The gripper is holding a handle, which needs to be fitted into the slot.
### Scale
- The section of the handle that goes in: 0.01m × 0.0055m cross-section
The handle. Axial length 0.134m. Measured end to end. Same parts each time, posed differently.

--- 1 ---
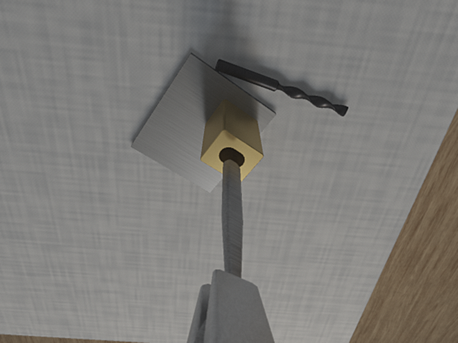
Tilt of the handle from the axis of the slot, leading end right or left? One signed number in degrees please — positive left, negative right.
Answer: 0
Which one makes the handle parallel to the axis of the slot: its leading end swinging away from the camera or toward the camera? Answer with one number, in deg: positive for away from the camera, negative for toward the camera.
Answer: 0
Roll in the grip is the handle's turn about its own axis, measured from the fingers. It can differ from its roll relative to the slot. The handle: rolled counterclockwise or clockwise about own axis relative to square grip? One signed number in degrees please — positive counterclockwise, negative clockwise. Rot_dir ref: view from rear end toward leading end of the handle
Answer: -5
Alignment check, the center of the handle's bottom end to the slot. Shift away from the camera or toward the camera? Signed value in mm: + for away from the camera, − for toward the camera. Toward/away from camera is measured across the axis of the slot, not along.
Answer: 2.6
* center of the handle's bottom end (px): [231, 163]
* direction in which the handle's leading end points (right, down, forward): [0.00, -0.52, 0.85]

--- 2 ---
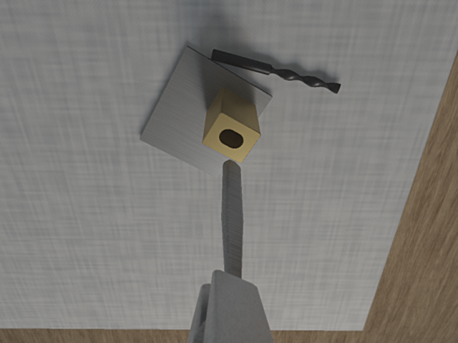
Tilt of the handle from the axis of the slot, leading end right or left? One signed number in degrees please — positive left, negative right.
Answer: 0
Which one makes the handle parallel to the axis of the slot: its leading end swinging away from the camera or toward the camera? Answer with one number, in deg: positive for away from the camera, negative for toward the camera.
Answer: 0
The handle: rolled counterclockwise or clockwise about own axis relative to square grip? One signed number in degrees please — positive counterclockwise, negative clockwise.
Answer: 0
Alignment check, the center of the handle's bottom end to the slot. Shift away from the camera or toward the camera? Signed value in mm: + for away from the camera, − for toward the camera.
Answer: 0.0
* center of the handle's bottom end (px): [231, 163]
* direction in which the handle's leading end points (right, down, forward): [0.00, -0.52, 0.85]

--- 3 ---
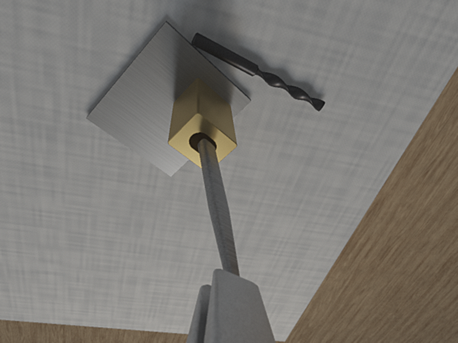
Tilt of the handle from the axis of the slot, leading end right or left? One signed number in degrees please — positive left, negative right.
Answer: 6
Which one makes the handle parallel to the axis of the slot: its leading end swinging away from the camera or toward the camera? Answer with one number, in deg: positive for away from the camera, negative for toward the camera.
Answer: 5
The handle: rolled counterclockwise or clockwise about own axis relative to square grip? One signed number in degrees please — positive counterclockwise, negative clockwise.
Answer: -14
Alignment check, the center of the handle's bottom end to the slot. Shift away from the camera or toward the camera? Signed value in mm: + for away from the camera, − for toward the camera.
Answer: 1.7
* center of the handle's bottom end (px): [205, 142]
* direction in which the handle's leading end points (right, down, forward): [-0.16, -0.64, 0.75]

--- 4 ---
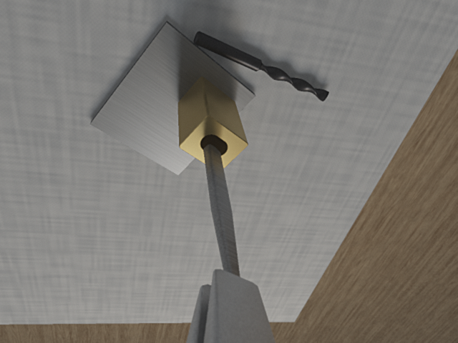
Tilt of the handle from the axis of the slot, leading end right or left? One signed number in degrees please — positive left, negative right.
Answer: 0
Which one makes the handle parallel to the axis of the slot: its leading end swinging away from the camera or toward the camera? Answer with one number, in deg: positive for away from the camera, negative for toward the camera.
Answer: 0
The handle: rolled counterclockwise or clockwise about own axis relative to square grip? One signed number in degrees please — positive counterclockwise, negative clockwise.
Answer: -11
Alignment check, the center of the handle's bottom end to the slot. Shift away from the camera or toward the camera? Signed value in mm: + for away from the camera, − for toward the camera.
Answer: -1.1
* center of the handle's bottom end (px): [211, 148]
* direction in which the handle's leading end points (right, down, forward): [-0.13, -0.61, 0.78]

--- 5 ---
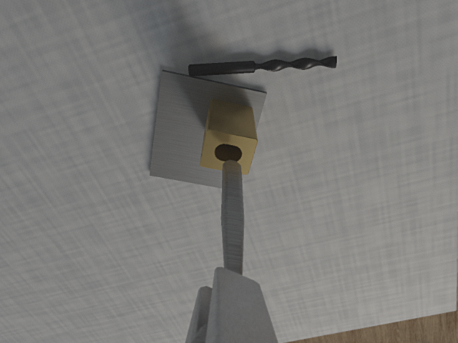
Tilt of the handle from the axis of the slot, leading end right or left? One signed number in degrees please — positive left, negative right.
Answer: 0
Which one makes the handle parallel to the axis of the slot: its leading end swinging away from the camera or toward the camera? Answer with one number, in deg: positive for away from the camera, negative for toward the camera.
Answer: 0
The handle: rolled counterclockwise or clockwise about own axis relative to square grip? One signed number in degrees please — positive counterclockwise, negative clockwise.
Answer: 18
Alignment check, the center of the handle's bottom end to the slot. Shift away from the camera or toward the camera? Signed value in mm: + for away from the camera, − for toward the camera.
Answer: -0.5
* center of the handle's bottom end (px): [231, 162]
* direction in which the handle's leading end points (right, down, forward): [0.00, -0.52, 0.85]
